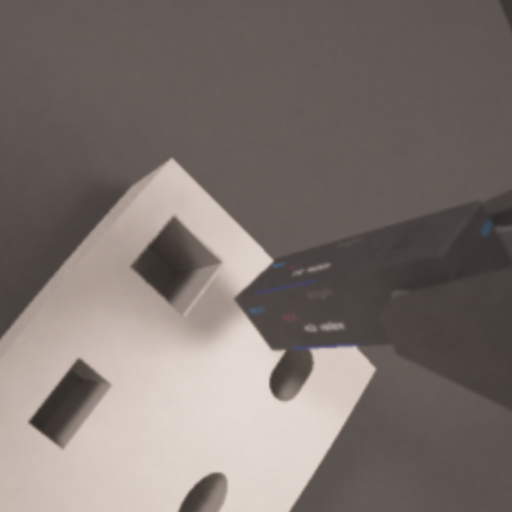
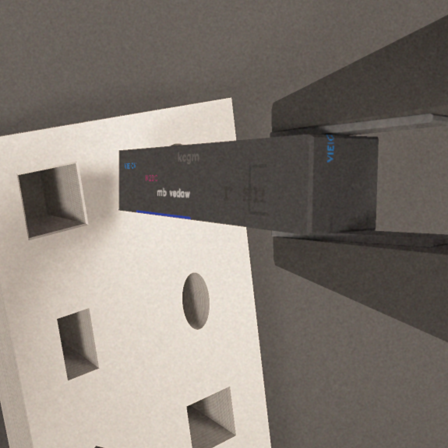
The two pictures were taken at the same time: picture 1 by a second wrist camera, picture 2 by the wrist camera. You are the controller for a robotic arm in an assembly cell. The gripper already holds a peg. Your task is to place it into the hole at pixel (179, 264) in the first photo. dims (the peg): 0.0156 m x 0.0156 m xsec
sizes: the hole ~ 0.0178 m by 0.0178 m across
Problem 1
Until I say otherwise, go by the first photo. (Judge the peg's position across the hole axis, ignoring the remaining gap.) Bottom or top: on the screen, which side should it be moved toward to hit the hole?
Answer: top
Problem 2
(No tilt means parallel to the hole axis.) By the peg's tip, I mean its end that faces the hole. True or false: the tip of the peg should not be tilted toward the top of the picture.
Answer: False
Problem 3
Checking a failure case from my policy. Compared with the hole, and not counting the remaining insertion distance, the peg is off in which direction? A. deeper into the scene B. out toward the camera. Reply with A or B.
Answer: A
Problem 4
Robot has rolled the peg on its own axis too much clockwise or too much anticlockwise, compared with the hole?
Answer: clockwise
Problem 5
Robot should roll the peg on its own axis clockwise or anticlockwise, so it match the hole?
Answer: anticlockwise
